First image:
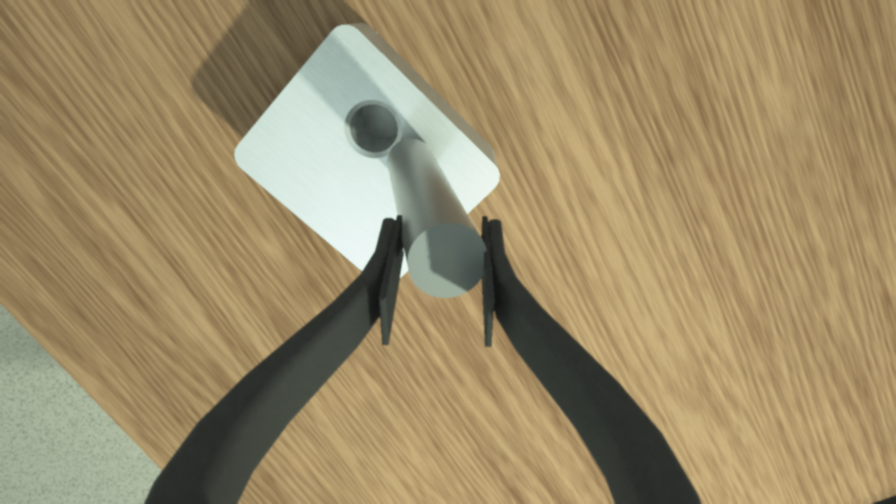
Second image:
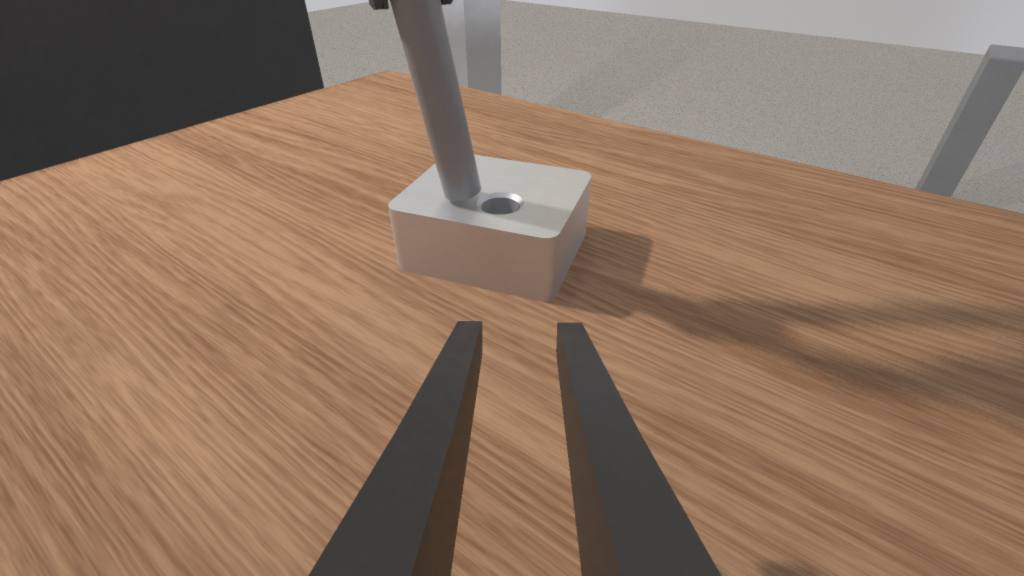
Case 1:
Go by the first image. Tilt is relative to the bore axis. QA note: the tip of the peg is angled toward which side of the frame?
Left

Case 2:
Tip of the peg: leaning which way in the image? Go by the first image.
Left

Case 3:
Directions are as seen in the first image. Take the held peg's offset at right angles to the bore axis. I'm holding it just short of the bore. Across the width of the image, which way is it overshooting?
To the right.

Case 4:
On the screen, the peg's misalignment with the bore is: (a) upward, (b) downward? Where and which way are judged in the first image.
(b) downward

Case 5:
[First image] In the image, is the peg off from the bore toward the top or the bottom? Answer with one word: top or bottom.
bottom
